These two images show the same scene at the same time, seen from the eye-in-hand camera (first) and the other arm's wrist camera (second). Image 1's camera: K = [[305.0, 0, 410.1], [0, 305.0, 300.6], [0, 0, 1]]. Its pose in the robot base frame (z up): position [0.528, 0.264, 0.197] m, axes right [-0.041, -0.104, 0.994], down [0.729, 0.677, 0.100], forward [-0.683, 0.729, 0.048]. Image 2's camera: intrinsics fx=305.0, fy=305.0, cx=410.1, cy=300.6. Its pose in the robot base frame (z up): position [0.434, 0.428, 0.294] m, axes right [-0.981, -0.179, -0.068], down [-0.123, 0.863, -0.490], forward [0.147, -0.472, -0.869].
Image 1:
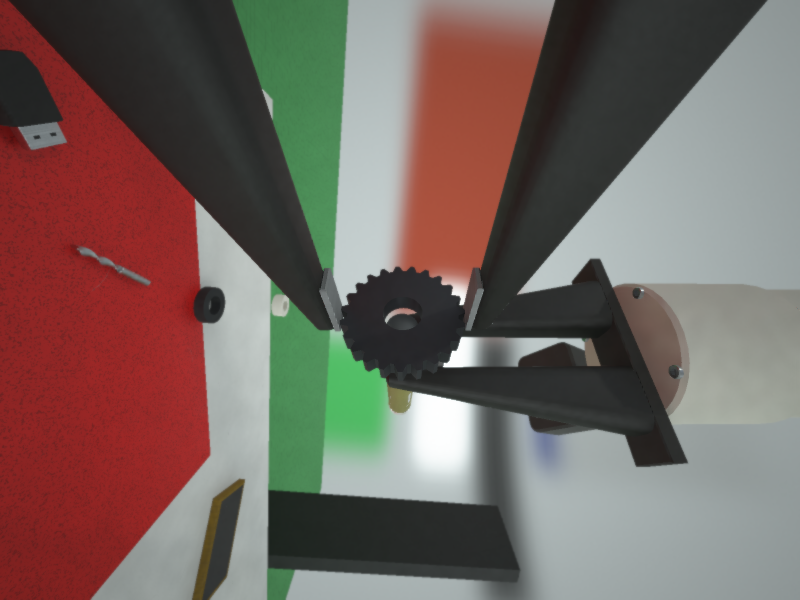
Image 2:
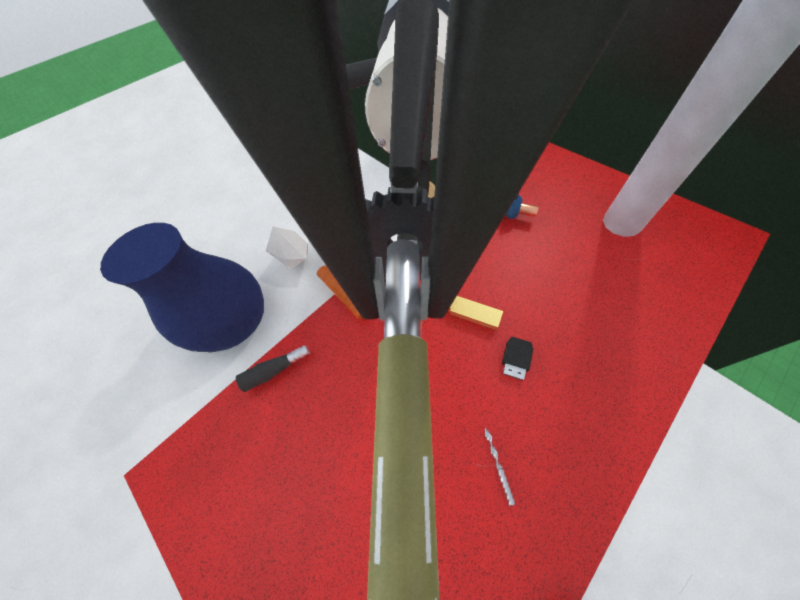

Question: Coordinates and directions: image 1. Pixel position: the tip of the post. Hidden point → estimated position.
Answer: [402, 327]

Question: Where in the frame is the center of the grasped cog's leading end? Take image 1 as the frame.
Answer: [403, 323]

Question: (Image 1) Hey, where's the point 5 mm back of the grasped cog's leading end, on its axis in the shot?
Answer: [402, 316]

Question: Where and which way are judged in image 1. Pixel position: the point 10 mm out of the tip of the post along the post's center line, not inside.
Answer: [402, 315]

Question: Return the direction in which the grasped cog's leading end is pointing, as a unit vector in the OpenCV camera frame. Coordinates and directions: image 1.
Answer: [0.00, 0.58, 0.81]

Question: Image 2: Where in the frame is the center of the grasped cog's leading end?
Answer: [405, 246]

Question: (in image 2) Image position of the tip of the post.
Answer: [403, 250]

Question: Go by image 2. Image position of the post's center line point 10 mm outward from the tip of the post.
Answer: [403, 232]

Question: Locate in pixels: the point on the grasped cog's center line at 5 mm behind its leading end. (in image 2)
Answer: [405, 237]

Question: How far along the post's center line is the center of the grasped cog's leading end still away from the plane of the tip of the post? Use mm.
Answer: 1.8 mm

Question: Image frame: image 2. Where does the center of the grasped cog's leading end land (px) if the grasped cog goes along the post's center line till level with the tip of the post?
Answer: [405, 250]

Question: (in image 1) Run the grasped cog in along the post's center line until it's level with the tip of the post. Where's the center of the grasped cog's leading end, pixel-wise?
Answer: [403, 326]

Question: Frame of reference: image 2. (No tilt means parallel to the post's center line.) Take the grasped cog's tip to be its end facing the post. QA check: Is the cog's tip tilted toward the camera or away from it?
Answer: The tip is tilted 2° toward the camera.

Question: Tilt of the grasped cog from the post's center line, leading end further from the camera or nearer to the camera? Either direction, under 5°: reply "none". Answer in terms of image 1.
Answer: none

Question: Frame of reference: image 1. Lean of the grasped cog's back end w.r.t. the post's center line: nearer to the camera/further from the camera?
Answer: further
